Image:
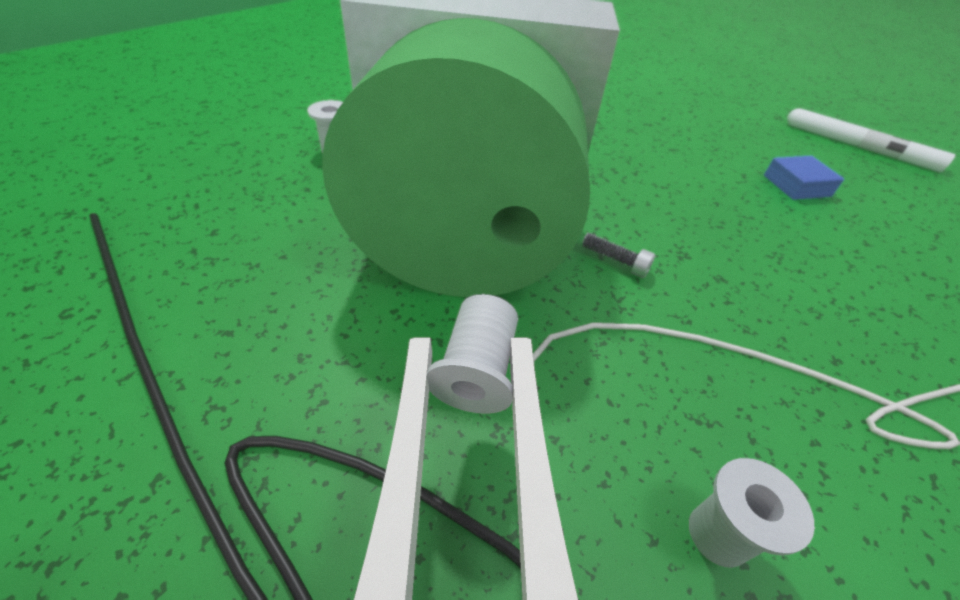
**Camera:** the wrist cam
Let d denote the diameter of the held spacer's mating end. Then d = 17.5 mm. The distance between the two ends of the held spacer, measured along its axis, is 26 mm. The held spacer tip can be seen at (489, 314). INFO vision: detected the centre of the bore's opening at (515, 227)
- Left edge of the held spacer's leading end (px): (460, 308)
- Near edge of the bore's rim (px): (519, 206)
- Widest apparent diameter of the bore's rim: 50 px
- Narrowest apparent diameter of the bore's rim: 40 px
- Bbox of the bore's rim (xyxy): [491, 206, 540, 246]
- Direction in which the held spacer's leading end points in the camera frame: [0.22, -0.74, 0.63]
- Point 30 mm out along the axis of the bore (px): (508, 282)
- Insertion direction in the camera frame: [0.14, -0.71, 0.69]
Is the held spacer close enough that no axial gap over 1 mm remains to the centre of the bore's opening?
No
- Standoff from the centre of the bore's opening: 45.0 mm
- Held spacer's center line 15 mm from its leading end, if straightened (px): (482, 354)
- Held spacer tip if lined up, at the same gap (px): (503, 316)
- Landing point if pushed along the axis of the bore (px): (503, 225)
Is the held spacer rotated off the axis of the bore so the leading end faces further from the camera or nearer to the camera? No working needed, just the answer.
Nearer
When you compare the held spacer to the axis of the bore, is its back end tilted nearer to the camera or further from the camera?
Further
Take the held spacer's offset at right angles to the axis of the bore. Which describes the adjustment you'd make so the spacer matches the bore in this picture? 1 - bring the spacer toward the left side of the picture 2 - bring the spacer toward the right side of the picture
2
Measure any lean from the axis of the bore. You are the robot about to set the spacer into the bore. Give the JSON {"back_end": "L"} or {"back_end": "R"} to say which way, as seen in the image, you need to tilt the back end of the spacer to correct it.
{"back_end": "R"}
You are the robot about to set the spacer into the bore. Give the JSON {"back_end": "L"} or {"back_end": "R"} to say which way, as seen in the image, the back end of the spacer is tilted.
{"back_end": "L"}
